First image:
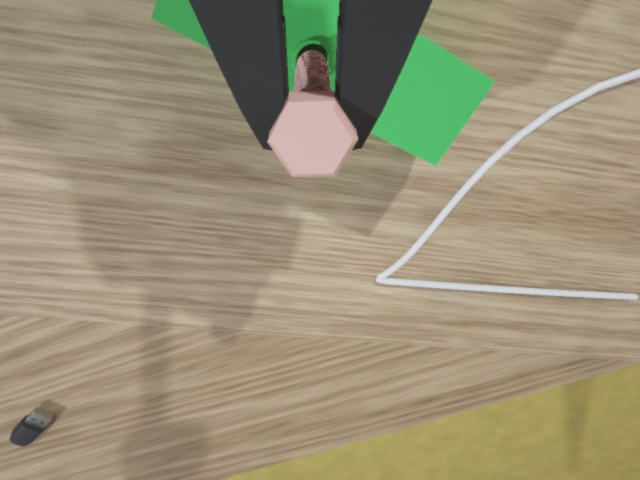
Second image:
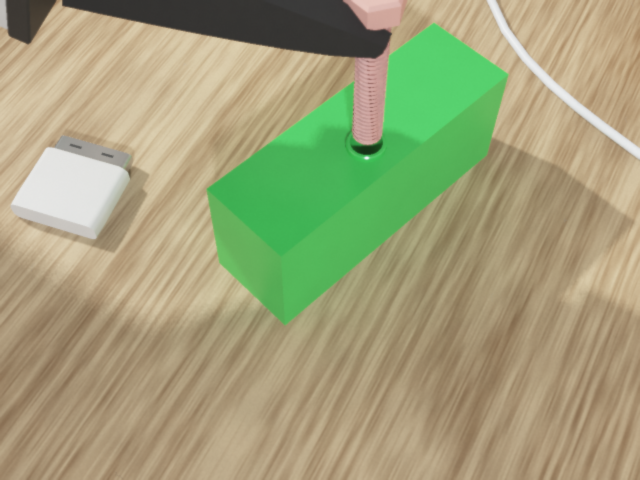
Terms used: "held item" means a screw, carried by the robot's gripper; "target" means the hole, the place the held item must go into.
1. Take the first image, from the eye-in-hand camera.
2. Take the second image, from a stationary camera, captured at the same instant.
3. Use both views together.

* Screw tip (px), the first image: (312, 66)
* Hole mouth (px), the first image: (313, 61)
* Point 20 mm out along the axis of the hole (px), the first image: (318, 76)
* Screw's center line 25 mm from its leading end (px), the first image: (312, 87)
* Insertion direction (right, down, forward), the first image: [-0.09, -0.54, 0.84]
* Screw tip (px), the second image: (367, 133)
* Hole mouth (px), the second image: (366, 141)
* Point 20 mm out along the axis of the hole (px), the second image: (369, 101)
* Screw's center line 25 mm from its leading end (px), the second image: (370, 84)
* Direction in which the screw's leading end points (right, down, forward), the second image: [0.01, 0.48, 0.88]
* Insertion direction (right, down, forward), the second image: [-0.01, 0.54, 0.84]
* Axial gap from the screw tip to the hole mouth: 5 mm
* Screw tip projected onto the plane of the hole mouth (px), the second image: (366, 143)
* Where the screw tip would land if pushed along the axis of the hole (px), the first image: (310, 62)
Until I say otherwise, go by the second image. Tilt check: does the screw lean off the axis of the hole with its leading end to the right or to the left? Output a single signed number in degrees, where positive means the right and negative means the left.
+1
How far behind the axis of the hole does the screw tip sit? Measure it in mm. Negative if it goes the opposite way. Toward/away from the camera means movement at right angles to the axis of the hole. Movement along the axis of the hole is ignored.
-1
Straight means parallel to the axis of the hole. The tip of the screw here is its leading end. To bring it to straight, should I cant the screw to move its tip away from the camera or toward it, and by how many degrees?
Tip toward the camera, 4°
